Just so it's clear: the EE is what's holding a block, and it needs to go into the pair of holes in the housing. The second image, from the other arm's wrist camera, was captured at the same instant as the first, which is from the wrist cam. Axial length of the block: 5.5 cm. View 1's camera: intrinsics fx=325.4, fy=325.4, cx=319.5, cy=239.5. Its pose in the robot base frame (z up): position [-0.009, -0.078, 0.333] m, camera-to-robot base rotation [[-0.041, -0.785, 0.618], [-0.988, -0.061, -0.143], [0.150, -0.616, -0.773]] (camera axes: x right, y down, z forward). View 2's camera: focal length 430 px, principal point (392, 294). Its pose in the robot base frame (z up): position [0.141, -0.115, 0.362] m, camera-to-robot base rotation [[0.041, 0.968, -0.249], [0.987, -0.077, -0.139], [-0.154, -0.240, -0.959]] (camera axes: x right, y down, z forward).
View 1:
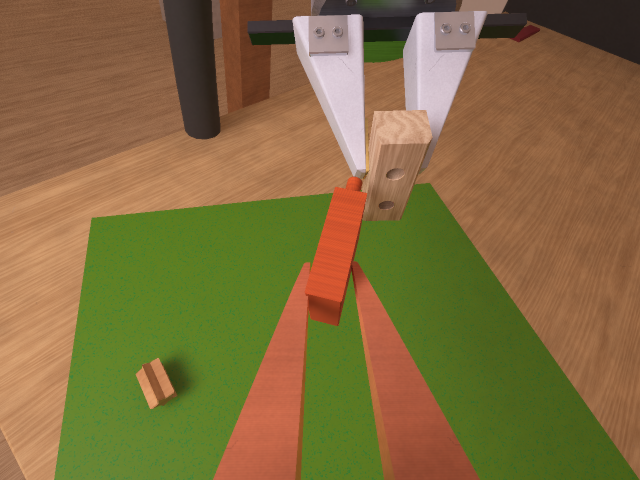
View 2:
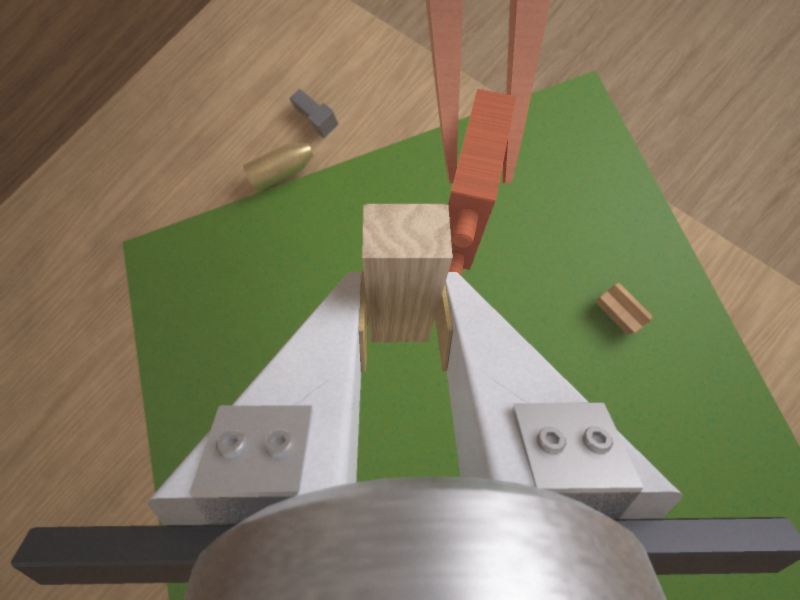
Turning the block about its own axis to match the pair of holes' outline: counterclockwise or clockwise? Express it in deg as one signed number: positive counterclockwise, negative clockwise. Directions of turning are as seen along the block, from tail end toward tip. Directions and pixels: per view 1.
0
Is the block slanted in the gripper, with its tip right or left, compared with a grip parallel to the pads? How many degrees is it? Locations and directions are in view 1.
right, 16°
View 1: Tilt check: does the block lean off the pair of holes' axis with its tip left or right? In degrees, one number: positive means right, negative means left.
15
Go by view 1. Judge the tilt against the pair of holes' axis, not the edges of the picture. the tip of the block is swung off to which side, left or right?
right
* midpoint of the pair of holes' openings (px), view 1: (390, 191)
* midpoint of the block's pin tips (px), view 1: (353, 196)
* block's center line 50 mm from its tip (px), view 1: (326, 299)
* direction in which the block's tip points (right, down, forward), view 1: [0.25, -0.87, 0.42]
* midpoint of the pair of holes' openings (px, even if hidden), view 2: (402, 263)
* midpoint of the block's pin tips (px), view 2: (455, 263)
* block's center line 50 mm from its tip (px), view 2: (481, 148)
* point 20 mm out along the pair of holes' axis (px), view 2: (400, 209)
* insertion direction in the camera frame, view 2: [0.01, 0.91, -0.42]
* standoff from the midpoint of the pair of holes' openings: 1.1 mm
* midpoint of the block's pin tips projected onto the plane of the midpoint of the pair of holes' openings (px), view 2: (455, 266)
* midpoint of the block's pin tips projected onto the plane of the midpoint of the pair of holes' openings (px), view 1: (353, 194)
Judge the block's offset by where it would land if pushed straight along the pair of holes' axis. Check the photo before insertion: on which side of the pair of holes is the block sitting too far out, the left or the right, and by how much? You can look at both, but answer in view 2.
The right, 16.4 mm
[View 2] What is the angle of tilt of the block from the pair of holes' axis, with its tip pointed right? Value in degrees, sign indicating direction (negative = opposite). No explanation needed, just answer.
-15
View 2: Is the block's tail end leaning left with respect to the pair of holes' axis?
no
